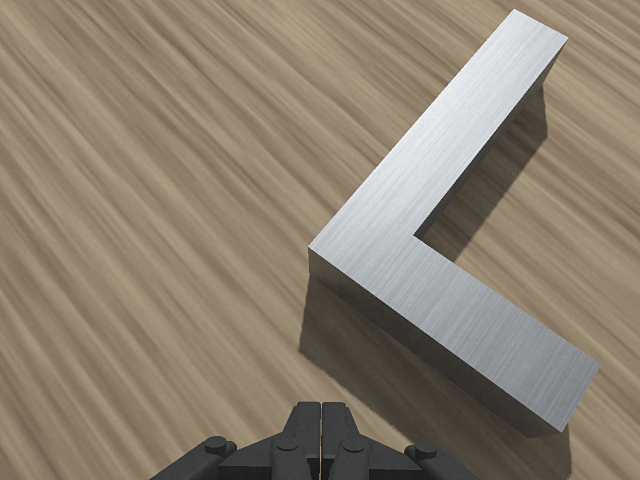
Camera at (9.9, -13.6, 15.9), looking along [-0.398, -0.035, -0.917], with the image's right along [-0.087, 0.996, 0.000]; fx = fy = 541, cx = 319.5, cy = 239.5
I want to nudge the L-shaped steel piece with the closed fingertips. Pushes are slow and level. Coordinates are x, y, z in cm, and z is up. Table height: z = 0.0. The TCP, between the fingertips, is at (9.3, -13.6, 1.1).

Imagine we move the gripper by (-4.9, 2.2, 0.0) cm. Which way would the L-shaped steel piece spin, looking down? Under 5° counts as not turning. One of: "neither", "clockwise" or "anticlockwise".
neither

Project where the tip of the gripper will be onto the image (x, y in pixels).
(411, 276)

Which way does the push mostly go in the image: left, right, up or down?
up

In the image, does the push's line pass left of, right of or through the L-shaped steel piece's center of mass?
Through it

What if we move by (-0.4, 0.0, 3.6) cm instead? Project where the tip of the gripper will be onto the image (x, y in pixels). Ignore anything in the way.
(322, 419)
